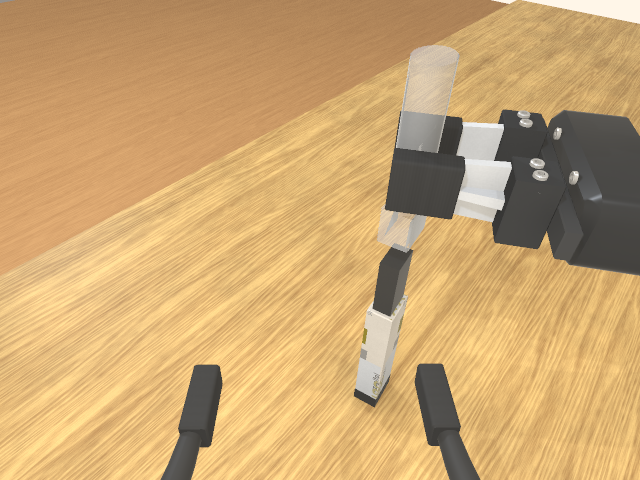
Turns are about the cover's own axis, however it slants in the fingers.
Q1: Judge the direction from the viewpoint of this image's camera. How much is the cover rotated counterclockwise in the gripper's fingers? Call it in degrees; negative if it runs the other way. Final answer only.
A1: -19
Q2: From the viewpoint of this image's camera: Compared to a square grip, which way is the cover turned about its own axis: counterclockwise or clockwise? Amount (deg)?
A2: 19° clockwise
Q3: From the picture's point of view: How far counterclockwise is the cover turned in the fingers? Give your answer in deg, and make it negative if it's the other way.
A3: -19
